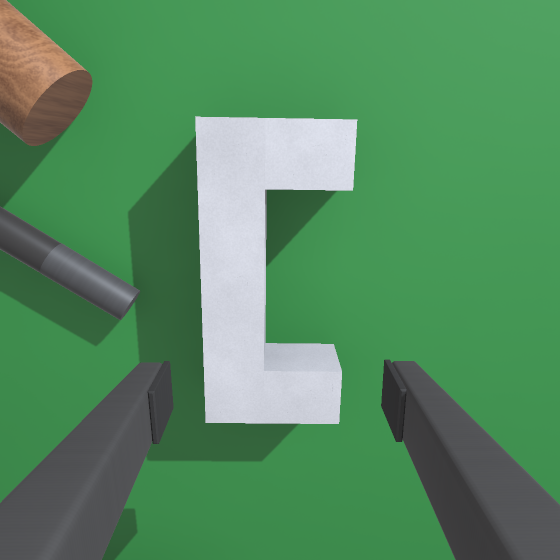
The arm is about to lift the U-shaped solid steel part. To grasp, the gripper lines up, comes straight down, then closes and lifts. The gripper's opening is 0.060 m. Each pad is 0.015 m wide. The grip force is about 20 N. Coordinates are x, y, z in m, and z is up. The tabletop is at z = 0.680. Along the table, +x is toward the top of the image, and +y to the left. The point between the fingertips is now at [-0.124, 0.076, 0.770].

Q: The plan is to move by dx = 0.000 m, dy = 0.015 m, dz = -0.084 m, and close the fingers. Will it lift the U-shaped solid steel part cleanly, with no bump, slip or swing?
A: Yes

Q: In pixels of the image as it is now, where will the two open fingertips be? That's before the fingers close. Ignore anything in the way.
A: [180, 294] and [309, 293]
